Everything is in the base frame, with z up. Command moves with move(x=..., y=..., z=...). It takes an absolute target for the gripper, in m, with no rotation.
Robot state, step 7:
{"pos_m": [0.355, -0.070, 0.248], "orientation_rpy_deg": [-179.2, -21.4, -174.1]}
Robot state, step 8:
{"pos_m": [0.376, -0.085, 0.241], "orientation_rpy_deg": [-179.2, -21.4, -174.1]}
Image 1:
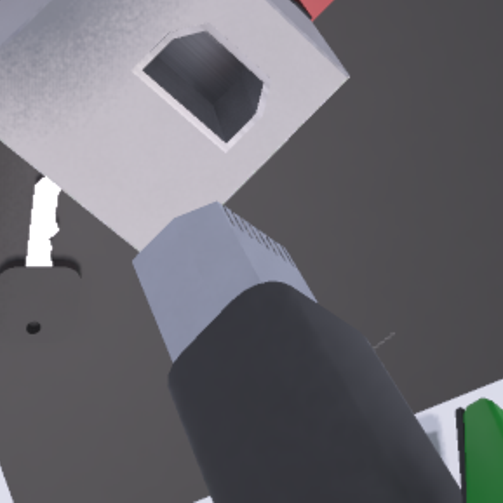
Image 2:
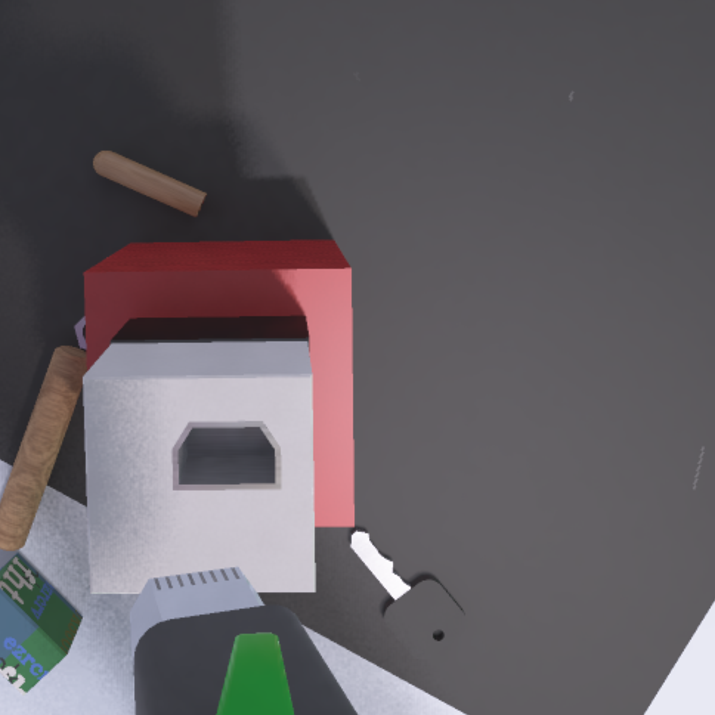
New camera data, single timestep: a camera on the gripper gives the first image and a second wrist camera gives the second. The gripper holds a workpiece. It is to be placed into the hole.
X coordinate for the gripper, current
0.376
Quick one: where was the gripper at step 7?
[0.355, -0.070, 0.248]
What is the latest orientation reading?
[-179.2, -21.4, -174.1]
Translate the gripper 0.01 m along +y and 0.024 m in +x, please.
move(x=0.400, y=-0.075, z=0.241)
